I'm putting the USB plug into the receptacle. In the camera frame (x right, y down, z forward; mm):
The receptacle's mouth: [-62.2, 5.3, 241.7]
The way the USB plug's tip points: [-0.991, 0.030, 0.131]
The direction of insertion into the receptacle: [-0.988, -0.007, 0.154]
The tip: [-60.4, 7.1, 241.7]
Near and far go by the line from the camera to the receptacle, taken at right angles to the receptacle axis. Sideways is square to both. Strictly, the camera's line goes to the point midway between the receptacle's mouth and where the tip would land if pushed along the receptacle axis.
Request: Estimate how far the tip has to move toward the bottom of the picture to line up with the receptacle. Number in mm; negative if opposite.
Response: -1.8

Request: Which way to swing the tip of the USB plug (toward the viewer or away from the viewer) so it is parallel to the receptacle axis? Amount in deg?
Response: 1 deg away

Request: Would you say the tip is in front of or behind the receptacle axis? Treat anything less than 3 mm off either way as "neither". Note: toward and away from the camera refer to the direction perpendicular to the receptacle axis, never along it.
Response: neither

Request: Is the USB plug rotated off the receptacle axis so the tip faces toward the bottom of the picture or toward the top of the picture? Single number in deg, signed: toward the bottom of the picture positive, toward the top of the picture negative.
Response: 2
